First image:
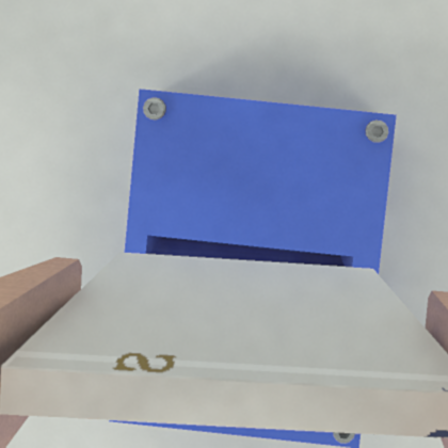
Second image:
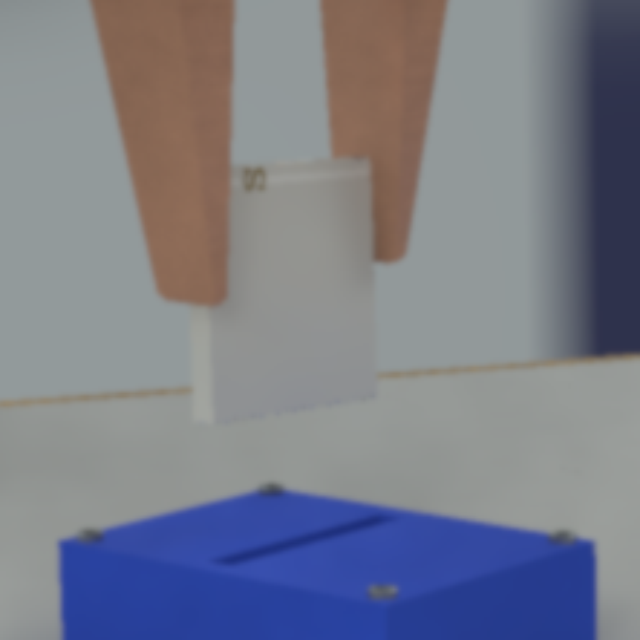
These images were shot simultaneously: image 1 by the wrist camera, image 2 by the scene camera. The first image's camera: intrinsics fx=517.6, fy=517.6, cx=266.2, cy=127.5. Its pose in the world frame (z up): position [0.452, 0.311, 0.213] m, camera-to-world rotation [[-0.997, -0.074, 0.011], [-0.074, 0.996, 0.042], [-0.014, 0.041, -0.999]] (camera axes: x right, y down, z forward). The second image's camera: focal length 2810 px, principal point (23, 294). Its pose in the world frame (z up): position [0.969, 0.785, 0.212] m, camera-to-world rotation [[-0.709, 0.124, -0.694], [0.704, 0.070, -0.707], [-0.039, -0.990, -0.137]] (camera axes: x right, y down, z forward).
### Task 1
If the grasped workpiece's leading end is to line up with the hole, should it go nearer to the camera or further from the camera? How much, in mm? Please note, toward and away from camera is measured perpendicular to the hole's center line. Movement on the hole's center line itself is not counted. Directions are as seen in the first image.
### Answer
5.5 mm further
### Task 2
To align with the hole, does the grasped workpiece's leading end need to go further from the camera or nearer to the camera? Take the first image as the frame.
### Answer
further
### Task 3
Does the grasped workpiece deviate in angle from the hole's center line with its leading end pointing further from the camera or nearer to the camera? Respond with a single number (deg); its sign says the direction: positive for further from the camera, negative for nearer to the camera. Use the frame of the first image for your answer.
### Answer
3
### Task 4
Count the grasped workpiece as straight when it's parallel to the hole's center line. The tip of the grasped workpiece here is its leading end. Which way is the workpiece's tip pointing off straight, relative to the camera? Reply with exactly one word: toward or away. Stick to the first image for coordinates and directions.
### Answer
away
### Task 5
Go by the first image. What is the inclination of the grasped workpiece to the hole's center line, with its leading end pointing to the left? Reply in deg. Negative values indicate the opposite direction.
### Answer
2
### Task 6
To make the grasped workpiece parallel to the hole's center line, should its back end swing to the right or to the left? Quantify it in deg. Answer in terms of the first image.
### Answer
2° left
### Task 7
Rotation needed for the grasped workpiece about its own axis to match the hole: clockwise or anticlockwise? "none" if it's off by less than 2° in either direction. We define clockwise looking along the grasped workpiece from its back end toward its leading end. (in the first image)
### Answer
none
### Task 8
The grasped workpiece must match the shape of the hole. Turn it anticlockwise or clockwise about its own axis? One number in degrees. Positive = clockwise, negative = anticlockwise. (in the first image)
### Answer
2
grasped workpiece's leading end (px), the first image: (246, 272)
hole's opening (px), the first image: (248, 257)
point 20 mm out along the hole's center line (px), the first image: (245, 279)
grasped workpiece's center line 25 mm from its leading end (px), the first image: (245, 308)
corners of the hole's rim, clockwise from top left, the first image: (147, 235), (353, 256), (350, 280), (145, 258)
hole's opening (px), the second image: (307, 539)
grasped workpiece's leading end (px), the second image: (288, 409)
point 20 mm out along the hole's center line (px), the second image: (305, 457)
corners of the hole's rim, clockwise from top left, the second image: (207, 561), (379, 514), (402, 518), (230, 565)
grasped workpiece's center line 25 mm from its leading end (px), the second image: (285, 306)
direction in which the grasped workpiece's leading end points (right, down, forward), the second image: [0.04, 1.00, 0.08]
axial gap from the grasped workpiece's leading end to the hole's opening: 31.2 mm
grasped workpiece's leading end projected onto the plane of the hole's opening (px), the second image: (291, 535)
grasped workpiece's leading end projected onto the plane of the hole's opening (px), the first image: (251, 239)
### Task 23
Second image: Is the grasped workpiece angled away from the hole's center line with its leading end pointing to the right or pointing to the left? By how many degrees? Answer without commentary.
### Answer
0°
